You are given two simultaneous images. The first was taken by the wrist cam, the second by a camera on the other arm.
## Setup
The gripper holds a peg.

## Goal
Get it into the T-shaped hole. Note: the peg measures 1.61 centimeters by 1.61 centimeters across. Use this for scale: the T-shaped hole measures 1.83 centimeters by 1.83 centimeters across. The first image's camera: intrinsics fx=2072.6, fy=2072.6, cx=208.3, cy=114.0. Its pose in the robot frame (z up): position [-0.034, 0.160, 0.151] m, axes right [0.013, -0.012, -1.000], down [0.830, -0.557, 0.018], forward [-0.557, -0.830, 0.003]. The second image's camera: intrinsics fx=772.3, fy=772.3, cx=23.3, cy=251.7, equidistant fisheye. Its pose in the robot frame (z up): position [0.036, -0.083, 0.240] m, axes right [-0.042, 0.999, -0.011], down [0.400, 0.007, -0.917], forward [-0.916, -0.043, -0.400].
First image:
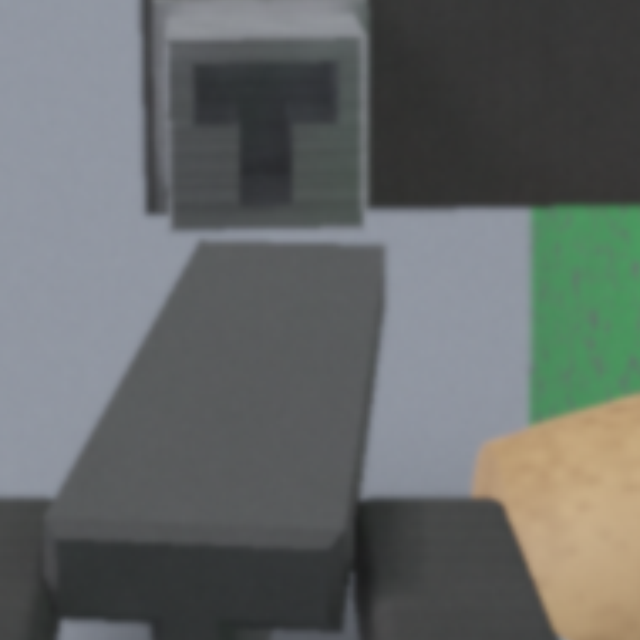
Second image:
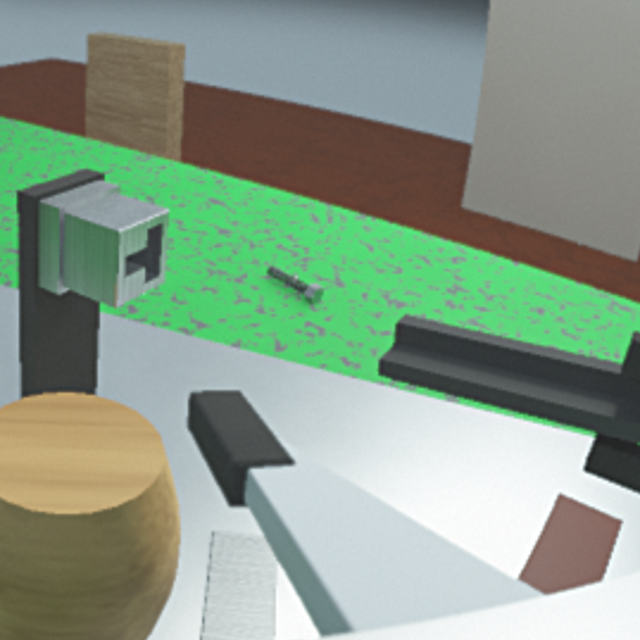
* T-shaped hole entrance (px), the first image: (266, 134)
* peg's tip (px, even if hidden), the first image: (292, 330)
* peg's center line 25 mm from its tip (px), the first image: (267, 415)
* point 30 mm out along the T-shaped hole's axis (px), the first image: (273, 181)
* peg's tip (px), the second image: (388, 354)
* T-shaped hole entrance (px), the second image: (143, 258)
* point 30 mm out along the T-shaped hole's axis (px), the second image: (227, 288)
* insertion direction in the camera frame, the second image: [-0.70, -0.28, 0.66]
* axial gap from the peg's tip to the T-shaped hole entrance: 80.9 mm
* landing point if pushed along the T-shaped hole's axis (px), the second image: (137, 261)
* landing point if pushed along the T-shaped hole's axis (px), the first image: (266, 159)

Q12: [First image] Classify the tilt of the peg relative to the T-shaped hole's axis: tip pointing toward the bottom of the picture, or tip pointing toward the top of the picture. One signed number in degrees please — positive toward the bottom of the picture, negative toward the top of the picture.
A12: 0

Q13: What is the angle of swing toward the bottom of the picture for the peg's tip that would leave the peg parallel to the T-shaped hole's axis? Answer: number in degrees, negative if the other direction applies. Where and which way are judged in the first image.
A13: 0

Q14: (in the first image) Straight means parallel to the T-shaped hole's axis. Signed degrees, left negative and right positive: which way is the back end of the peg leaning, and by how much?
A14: -7°

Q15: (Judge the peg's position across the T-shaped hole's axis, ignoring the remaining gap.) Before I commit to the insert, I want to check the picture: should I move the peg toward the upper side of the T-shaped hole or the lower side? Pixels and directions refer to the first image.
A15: Move it toward the upper side in the picture.

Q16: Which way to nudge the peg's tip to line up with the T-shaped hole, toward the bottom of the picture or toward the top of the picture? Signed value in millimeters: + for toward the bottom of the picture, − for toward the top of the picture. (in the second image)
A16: -1.6
